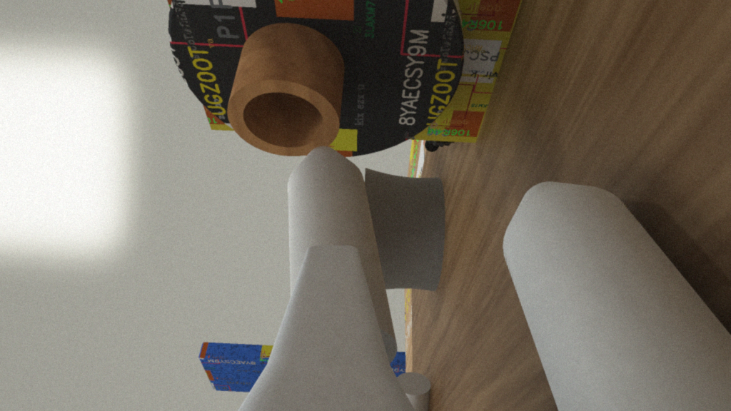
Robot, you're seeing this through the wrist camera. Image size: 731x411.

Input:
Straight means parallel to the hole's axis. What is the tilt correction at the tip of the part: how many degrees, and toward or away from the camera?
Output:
16° toward the camera

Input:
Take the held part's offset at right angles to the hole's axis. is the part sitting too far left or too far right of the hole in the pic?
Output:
too far right

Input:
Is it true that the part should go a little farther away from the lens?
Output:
No

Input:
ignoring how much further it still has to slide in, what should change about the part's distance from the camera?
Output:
make it closer

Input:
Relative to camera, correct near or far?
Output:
Near

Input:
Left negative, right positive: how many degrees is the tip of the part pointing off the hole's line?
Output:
-7°

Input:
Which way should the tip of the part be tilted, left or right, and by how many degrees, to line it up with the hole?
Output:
Right, 7 degrees

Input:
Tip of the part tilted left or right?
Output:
Left
